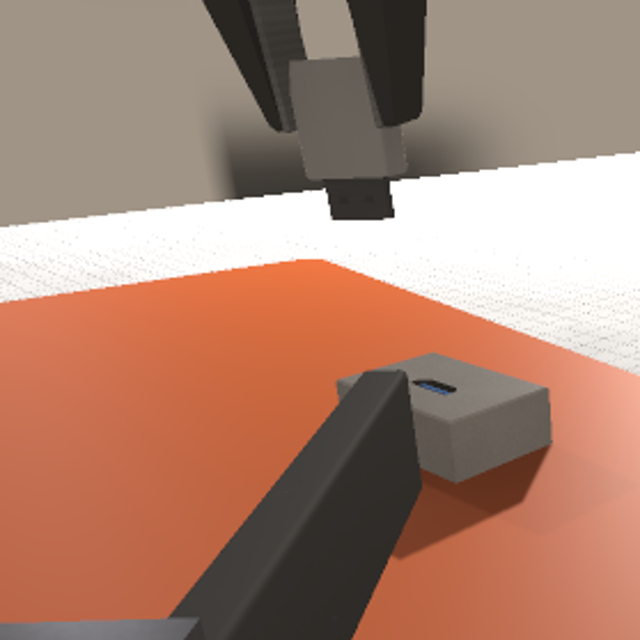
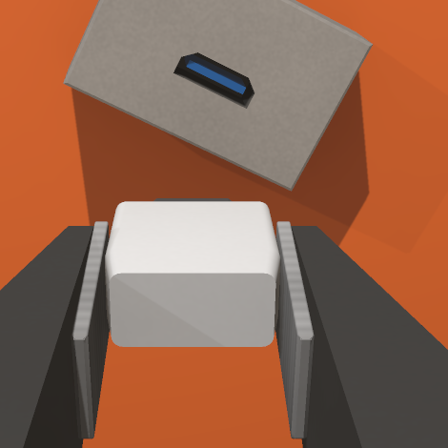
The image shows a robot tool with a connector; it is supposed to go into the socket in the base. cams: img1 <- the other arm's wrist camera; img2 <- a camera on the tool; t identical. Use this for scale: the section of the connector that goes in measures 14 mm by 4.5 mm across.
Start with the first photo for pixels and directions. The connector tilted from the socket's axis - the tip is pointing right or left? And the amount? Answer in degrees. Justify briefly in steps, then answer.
Tip at [365, 218]
30 mm back along its center line: [339, 70]
If it were straight, that would be at [345, 70]
The difference has a component of 6.7 px left
At about 5.11 px/mm, that's 6.7 / 5.11 = 1.3 mm
Its back end leans asin(1.3 / 30) = 2° that way, so its tip points right
=> 2° right

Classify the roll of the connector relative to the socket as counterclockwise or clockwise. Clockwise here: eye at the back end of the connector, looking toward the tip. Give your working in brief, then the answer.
Across its tip, its midline runs from [337, 219] to [394, 218]
Matched to the socket, that would run from [348, 217] to [384, 220]
So it's rolled about 26° counterclockwise
=> Counterclockwise

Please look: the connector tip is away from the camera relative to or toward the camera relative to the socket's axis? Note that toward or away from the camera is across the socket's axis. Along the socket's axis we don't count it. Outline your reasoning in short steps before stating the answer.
The first photo: tip at [365, 218], socket at [435, 386]
The second photo: tip at [192, 213], socket at [216, 78]
Let g be the gap along the axis, d the offset away from the first photo's camera, and s the offset to the right in the first photo
s ≈ -10.8 mm
In the first photo it looks 37.7 mm out along the axis: 0.95 g + 0.32 d + 0.01 s = 37.7
In the second photo it looks 15.8 mm out along the axis: 0.21 g - 0.97 d - 0.15 s = 15.8
Solving: g = 41.7 mm, d = -5.6 mm
=> Toward

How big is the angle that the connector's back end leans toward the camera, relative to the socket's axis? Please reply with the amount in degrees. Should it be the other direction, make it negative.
-2

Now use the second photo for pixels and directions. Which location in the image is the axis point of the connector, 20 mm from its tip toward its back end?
[192, 267]

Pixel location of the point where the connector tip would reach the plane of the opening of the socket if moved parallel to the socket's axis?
[180, 136]

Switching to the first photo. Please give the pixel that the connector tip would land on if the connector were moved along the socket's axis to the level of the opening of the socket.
[389, 398]
